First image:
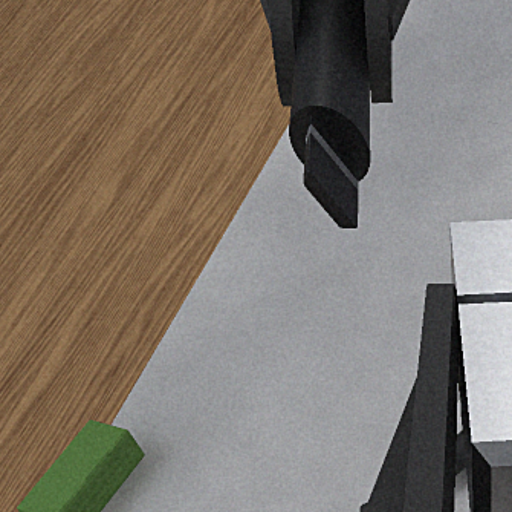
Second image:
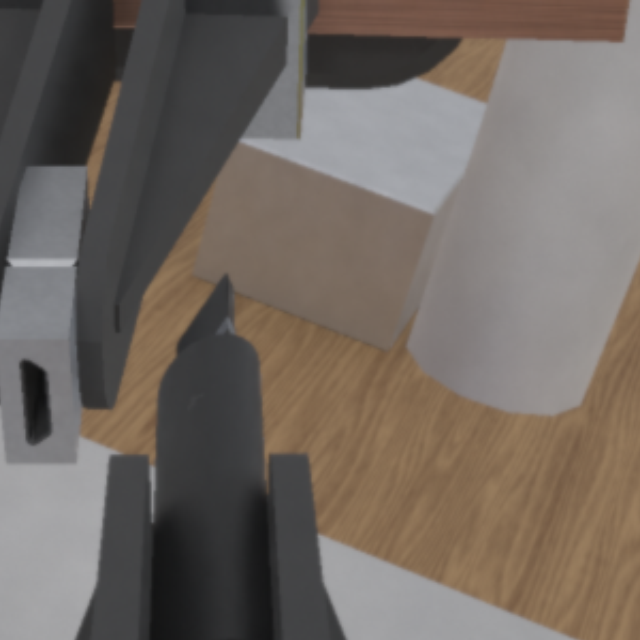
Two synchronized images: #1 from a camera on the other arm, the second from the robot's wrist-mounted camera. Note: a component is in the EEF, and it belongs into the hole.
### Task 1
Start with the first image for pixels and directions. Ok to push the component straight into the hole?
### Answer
No. Turn the component 31.4 degrees counterclockwise, as seen from its rear end. Move the component 0.0148 m right and 0.0090 m farther from the camera. Then guide it straight in.
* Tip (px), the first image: [327, 203]
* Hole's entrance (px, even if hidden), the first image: [482, 274]
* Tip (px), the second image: [207, 311]
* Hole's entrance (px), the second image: [36, 403]
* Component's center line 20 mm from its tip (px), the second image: [209, 454]
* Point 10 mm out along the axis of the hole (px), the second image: [27, 473]
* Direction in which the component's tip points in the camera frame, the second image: [-0.01, -0.63, 0.78]
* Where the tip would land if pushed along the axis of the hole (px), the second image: [207, 310]
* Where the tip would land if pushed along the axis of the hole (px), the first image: [327, 204]
